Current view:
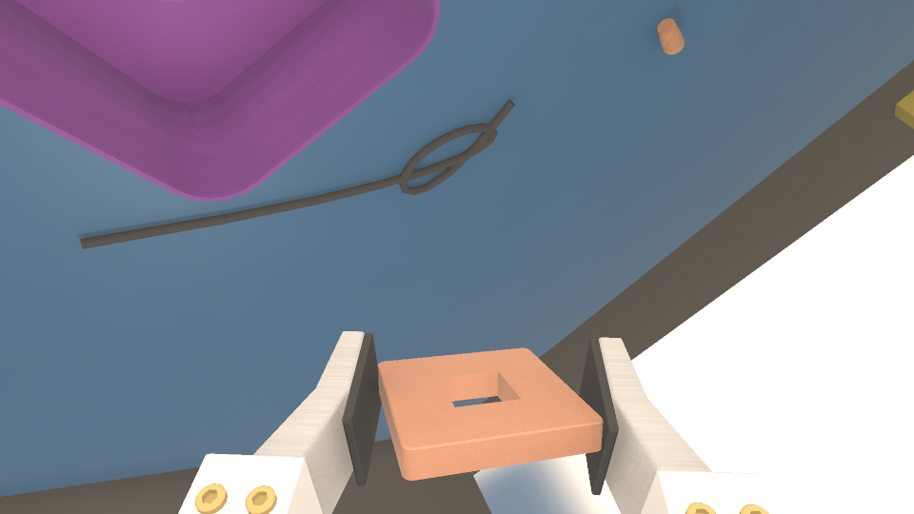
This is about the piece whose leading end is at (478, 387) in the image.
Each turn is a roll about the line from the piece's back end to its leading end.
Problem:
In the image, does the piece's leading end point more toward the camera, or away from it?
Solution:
toward
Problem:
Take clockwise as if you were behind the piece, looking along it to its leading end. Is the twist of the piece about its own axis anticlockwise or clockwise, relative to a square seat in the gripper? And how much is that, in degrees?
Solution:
18 deg clockwise
